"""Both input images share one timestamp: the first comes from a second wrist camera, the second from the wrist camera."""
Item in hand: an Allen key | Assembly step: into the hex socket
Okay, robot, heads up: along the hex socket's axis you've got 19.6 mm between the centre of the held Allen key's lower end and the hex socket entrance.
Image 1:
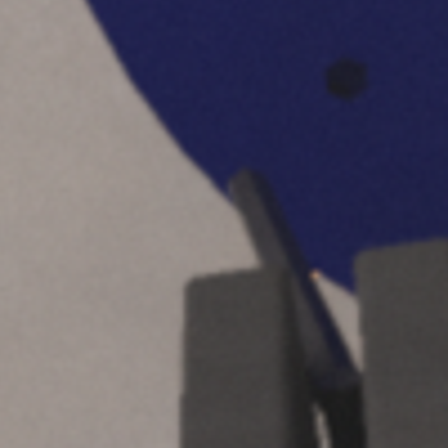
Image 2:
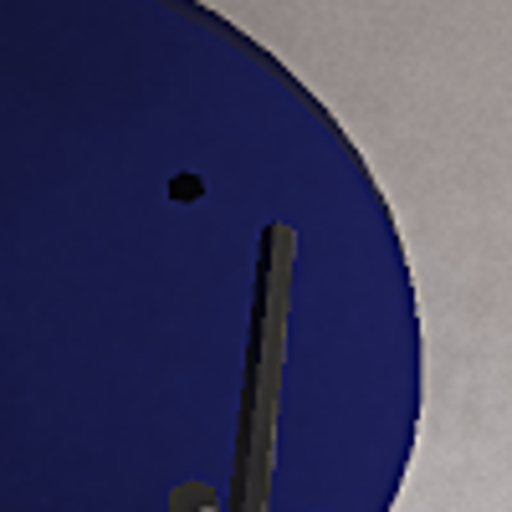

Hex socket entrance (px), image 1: (347, 79)
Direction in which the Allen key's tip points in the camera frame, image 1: [-0.16, -0.39, 0.91]
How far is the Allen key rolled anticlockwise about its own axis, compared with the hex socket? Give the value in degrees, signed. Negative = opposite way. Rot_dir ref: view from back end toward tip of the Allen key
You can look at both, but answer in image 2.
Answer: 1
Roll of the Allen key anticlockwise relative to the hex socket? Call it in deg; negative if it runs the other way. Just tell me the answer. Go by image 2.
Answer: 1
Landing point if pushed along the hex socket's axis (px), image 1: (253, 127)
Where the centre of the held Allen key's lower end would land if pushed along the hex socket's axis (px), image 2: (266, 151)
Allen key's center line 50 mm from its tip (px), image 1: (316, 338)
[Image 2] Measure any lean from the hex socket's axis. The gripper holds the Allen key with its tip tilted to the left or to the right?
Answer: The tip is tilted to the right.
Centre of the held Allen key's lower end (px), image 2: (278, 234)
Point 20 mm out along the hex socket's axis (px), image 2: (192, 274)
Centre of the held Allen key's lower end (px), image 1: (248, 186)
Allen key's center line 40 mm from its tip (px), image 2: (252, 470)
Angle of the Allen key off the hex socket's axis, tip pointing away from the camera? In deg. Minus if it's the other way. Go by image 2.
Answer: -4
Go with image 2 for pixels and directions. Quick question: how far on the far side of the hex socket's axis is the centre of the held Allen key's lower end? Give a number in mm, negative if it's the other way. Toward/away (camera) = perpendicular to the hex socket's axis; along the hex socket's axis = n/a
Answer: -4.3
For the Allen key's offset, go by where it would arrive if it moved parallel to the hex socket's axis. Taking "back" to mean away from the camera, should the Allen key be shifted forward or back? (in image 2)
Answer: back
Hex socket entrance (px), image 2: (185, 187)
